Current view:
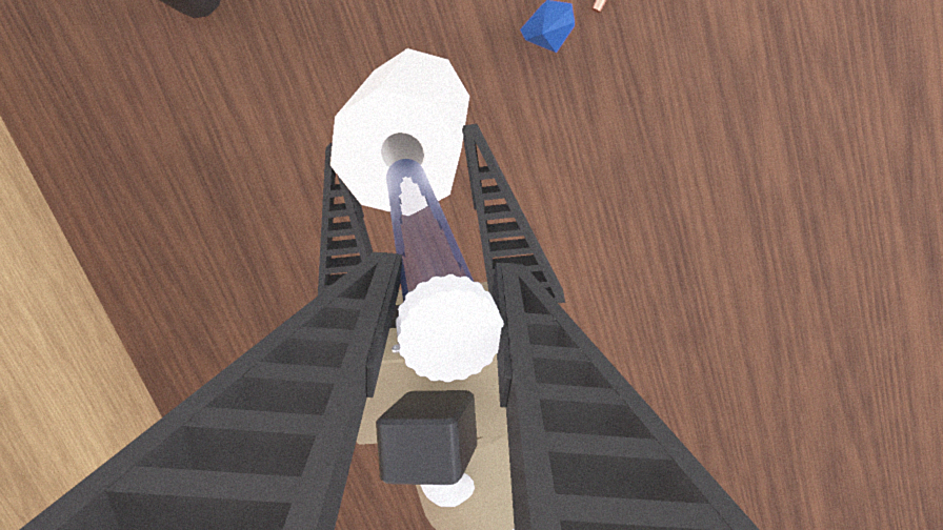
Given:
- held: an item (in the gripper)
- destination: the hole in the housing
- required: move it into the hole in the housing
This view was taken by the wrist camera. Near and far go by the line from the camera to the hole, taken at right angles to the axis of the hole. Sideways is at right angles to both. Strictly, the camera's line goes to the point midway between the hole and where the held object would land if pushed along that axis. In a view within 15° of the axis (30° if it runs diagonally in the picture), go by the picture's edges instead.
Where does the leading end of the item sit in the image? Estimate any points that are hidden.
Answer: [405, 177]
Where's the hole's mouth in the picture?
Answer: [402, 154]
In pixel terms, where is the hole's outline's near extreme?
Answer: [409, 135]
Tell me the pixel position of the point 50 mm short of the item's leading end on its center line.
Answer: [420, 227]
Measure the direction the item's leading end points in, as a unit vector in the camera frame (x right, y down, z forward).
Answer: [-0.19, -0.40, 0.90]
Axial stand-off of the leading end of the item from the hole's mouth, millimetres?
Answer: 10.9 mm
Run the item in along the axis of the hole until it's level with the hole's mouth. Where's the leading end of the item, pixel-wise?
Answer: [410, 165]
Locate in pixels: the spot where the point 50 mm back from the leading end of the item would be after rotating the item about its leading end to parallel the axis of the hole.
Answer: [376, 259]
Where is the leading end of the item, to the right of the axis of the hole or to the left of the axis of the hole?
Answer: Right
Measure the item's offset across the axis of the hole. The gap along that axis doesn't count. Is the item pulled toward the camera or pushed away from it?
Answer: pushed
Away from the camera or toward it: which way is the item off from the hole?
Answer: away
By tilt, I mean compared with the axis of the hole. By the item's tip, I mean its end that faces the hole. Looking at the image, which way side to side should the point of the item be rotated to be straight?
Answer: Right
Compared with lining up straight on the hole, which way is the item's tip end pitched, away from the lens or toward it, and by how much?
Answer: Away from the lens, 14°
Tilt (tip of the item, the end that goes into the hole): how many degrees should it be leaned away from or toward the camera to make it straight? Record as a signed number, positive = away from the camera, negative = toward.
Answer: -14°
